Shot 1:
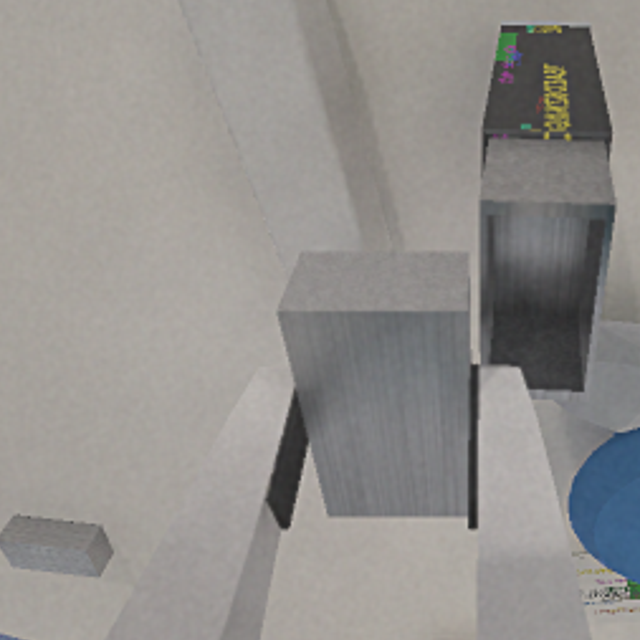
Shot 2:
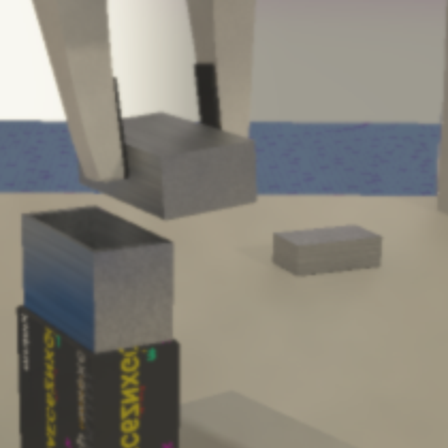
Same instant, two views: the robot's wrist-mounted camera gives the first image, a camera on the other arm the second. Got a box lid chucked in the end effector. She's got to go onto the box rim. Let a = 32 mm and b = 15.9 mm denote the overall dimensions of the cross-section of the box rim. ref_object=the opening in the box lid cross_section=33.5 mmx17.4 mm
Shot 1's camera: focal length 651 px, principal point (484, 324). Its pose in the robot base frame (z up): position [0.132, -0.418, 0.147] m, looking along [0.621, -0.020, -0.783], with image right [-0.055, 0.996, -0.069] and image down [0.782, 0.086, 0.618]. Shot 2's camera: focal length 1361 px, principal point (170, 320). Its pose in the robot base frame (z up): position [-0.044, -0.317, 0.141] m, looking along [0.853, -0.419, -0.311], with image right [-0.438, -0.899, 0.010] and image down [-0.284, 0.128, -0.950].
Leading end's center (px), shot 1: (398, 363)
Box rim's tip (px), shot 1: (540, 312)
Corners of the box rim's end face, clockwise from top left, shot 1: (479, 200), (616, 204), (589, 401), (480, 396)
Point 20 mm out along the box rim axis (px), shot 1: (539, 424)
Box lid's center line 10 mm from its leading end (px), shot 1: (389, 416)
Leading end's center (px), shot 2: (164, 193)
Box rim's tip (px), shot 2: (94, 227)
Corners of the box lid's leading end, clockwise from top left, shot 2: (79, 183), (164, 168), (257, 203), (164, 221)
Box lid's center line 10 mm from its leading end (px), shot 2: (161, 142)
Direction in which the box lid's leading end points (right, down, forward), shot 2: [0.05, 0.94, 0.34]
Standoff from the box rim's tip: 3.1 mm
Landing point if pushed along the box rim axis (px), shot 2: (164, 208)
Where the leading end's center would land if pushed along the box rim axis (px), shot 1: (402, 348)
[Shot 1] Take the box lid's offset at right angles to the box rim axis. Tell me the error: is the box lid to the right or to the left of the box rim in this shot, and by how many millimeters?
To the left, 17.8 millimeters
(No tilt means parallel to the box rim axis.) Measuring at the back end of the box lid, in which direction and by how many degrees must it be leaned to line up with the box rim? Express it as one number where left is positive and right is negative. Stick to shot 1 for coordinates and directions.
+4°
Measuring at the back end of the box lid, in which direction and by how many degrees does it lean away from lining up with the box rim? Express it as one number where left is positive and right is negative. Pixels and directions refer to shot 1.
-4°
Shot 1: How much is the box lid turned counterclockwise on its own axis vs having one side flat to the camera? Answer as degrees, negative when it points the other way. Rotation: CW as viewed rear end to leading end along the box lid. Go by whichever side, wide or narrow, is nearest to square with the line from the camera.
11
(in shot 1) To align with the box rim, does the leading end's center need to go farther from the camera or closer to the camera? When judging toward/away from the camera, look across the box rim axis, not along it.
Closer
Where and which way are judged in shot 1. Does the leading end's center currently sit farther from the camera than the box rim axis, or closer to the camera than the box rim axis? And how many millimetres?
Farther, 9.6 mm
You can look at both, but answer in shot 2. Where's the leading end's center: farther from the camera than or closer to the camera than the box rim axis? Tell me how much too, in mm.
Farther, 15.2 mm
